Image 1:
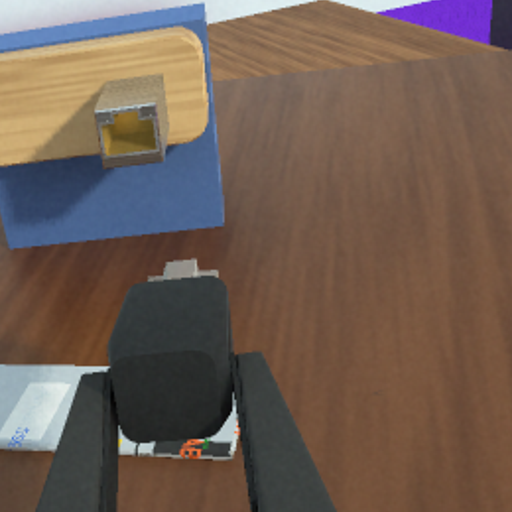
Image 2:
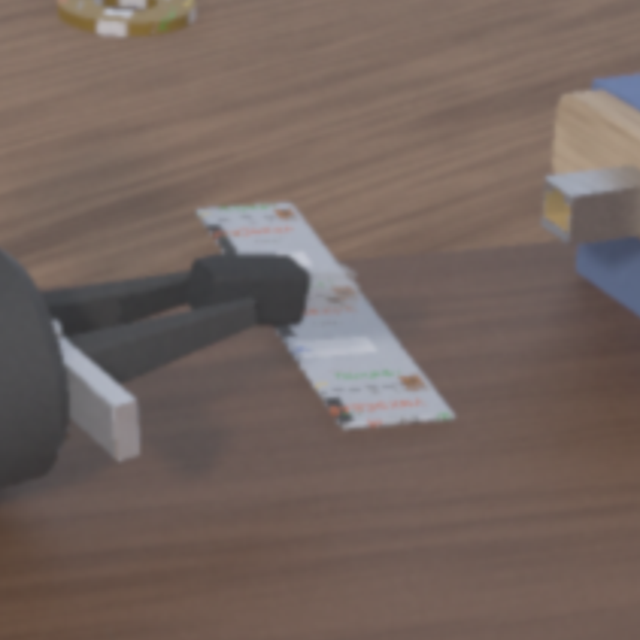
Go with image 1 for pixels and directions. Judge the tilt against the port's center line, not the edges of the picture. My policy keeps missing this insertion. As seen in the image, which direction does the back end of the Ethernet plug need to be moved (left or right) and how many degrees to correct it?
Right, 3 degrees
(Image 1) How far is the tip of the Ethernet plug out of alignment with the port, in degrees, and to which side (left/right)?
3 degrees, right
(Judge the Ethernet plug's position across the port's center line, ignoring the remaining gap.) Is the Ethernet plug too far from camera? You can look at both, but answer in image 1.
Yes
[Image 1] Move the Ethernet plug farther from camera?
No
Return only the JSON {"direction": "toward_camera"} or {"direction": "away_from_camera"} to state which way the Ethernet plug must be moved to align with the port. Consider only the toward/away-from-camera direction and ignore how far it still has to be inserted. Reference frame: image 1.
{"direction": "toward_camera"}
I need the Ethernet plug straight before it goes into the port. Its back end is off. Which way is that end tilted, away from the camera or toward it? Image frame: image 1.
Toward the camera.
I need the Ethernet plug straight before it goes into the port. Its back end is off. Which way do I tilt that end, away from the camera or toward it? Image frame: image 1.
Away from the camera.
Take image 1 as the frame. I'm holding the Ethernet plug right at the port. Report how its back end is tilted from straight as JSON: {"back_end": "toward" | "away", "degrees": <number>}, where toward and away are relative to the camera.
{"back_end": "toward", "degrees": 8}
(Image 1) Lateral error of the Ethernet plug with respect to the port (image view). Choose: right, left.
Right
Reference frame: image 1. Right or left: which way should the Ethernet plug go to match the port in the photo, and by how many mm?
Left, 16.5 mm
